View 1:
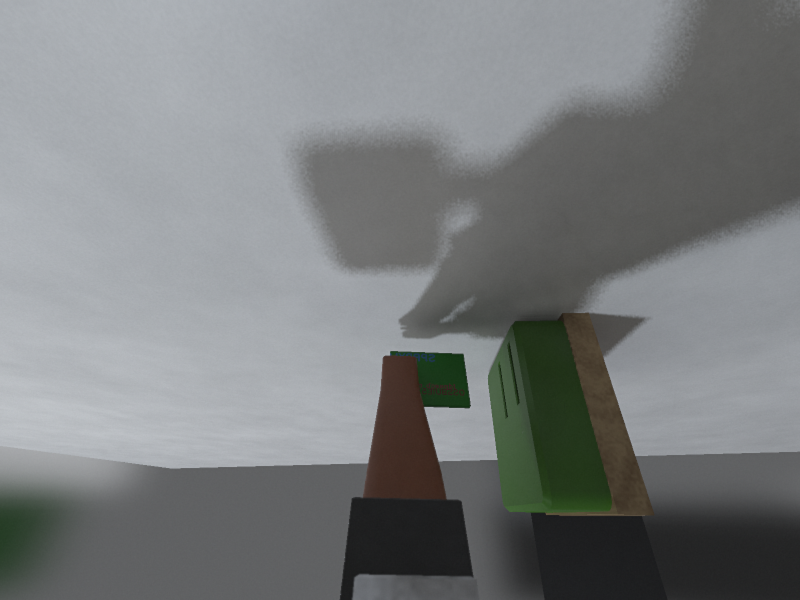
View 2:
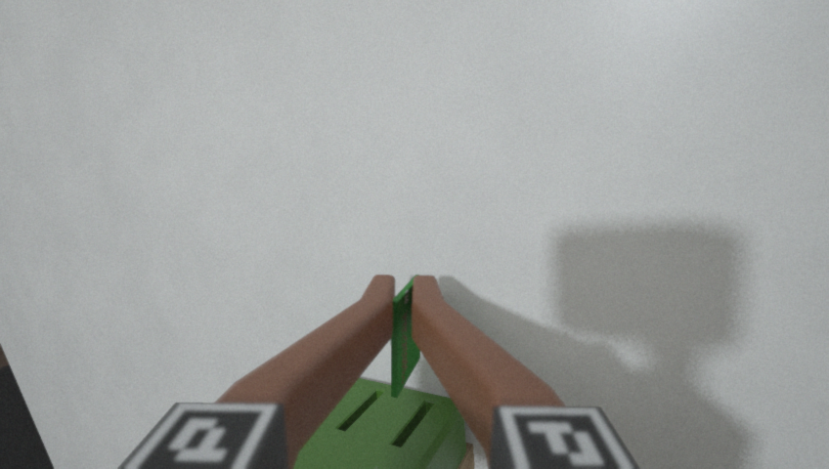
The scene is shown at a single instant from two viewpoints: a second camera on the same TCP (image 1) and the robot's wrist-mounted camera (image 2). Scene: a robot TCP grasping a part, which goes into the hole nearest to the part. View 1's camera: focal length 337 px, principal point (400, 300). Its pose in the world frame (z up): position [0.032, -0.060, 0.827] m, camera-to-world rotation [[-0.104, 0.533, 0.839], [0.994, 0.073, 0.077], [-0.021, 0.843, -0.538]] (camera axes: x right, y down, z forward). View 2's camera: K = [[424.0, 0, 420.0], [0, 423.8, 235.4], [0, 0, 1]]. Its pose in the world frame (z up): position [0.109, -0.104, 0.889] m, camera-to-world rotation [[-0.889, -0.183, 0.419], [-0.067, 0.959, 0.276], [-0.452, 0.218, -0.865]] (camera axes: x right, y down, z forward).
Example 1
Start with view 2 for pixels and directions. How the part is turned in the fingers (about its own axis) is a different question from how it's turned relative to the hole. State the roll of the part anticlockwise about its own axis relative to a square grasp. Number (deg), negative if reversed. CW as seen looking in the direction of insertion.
-17
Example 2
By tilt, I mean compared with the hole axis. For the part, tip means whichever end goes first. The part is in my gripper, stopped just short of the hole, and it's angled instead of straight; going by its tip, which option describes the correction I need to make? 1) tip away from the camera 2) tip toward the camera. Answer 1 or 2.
2
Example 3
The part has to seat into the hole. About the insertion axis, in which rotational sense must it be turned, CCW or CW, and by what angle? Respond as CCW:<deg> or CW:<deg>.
CW:10
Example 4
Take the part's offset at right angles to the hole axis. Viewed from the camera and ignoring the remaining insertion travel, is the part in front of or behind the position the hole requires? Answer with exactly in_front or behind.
in_front
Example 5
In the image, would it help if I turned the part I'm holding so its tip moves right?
Yes
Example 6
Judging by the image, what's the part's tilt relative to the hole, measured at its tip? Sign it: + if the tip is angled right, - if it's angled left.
-5°
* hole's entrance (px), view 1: (513, 372)
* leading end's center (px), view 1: (466, 379)
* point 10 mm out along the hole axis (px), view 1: (488, 372)
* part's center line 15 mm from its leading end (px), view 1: (430, 378)
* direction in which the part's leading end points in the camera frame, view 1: [1.00, 0.04, 0.03]
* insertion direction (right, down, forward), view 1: [1.00, -0.01, -0.06]
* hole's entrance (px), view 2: (414, 421)
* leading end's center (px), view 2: (406, 376)
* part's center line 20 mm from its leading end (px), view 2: (407, 321)
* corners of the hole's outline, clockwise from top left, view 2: (425, 400), (434, 402), (400, 446), (391, 443)
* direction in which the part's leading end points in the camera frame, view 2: [-0.01, 0.97, 0.25]
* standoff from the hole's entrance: 0.0196 m
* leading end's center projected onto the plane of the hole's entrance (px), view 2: (411, 428)
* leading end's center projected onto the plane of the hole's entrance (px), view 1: (514, 379)
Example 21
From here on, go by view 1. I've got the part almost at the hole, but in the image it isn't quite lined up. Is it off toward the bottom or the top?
bottom
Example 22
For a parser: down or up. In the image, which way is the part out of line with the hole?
down
